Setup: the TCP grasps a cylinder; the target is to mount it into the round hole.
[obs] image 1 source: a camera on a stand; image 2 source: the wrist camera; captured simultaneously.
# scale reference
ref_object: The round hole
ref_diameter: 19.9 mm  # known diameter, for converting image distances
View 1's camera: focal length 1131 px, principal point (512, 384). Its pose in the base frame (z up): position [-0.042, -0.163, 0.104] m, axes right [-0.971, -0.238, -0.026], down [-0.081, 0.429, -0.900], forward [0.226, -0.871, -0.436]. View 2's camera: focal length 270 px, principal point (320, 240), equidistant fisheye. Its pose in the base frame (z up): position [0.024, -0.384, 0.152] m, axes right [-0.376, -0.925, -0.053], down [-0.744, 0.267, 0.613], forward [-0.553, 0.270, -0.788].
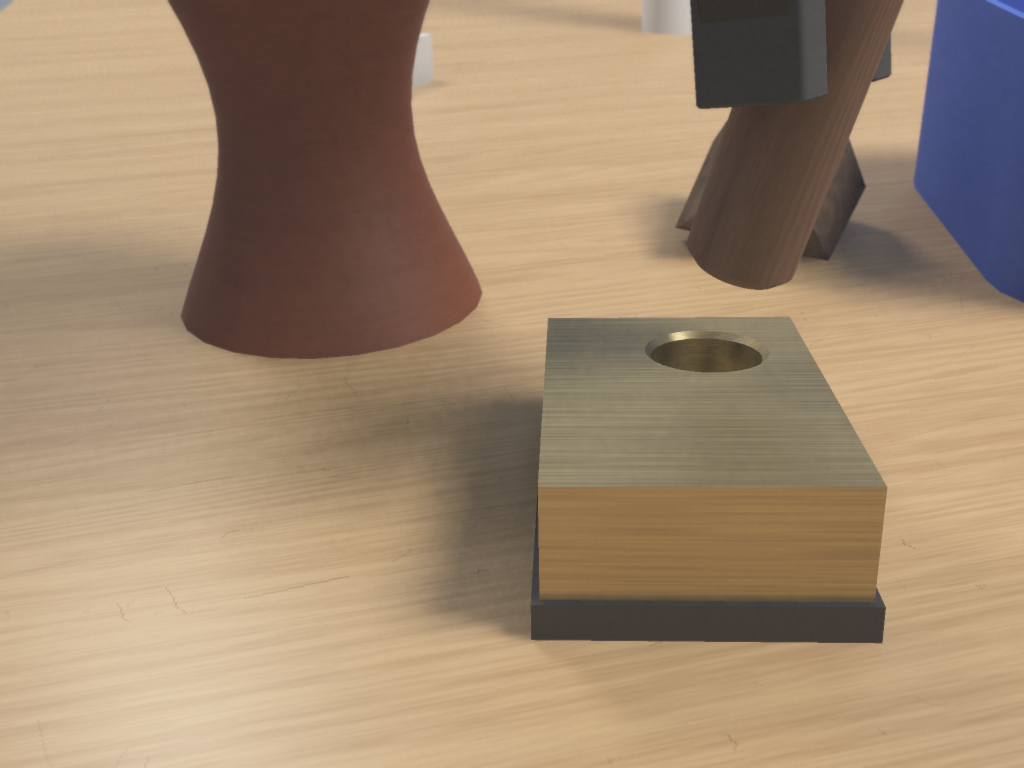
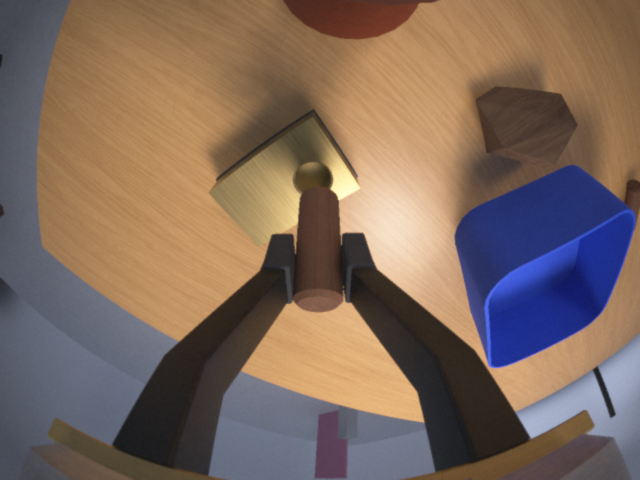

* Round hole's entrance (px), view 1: (706, 350)
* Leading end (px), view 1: (736, 267)
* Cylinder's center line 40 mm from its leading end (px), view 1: (818, 43)
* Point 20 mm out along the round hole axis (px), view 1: (711, 241)
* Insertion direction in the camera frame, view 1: [0.02, 0.93, 0.37]
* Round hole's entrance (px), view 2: (313, 180)
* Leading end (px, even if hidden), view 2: (319, 198)
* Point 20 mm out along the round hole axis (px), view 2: (312, 196)
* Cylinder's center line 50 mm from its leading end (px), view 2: (318, 290)
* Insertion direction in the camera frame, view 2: [-0.01, -0.58, 0.81]
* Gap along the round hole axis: 15.2 mm
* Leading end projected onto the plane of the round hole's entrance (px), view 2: (318, 185)
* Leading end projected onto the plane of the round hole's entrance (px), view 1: (732, 349)

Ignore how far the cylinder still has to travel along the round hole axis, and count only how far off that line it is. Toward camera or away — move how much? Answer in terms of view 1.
1.4 mm toward the camera.

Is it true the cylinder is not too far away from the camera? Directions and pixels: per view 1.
No

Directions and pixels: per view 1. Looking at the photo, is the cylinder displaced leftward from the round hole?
No

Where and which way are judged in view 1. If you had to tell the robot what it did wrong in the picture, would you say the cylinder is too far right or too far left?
I'd say it's too far right.

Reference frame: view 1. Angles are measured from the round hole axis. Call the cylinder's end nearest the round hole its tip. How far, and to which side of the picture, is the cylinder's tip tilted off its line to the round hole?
16° to the left

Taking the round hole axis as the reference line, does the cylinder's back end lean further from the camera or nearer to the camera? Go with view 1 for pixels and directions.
Nearer

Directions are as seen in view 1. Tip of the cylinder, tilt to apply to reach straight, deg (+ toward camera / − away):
9°
